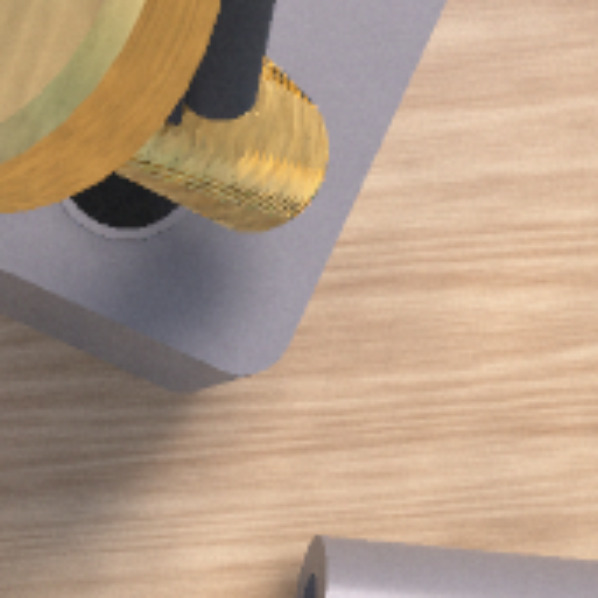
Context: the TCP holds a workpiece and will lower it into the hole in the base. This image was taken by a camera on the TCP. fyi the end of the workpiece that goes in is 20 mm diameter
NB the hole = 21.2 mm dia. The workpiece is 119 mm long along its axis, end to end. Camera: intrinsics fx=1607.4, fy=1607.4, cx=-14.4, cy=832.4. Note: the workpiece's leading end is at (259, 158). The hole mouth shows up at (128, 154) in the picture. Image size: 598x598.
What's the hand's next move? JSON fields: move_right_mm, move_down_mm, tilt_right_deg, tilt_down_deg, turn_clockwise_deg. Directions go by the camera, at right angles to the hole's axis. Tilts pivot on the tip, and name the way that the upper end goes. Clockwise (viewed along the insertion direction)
{"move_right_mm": -16.5, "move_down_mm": -3.9, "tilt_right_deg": 21, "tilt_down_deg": -1, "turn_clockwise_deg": 0}
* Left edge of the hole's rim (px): (58, 154)
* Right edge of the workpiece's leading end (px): (325, 154)
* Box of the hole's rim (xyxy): [58, 78, 199, 229]
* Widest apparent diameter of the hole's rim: 151 px
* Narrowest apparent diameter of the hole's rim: 140 px
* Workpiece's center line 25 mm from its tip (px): (216, 127)
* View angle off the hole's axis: 11 degrees
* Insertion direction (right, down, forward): [0.00, -0.23, 0.97]
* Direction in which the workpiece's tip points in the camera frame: [0.37, -0.22, 0.90]
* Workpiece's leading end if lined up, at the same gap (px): (141, 128)
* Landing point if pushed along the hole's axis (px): (237, 182)
